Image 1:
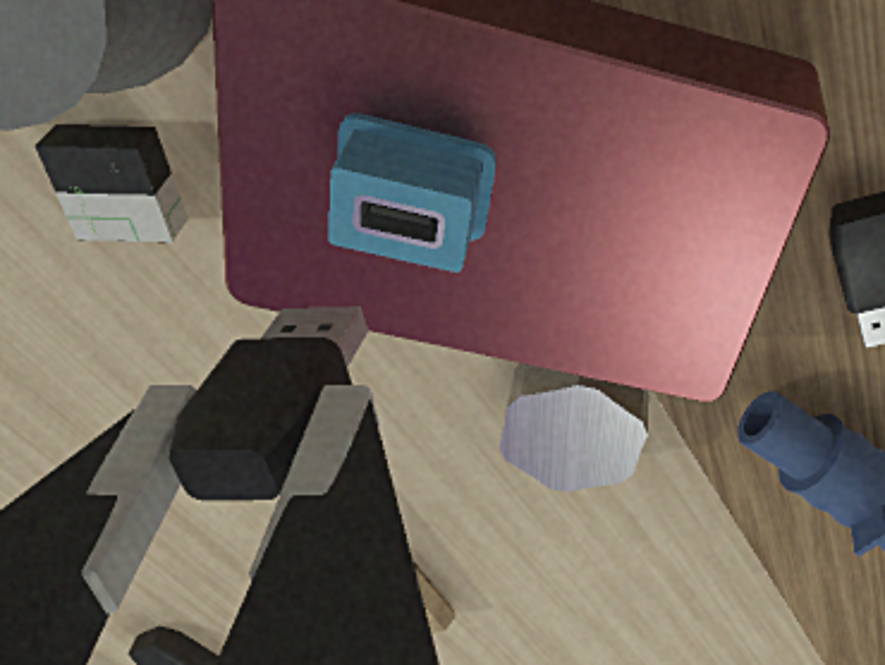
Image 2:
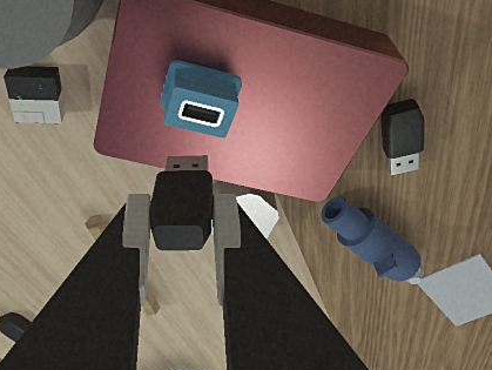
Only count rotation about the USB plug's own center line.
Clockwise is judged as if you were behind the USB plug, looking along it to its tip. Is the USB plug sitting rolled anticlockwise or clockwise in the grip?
anticlockwise
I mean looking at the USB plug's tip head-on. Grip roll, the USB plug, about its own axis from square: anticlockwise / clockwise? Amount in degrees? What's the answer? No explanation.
clockwise, 4 degrees
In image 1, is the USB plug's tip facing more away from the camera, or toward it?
away
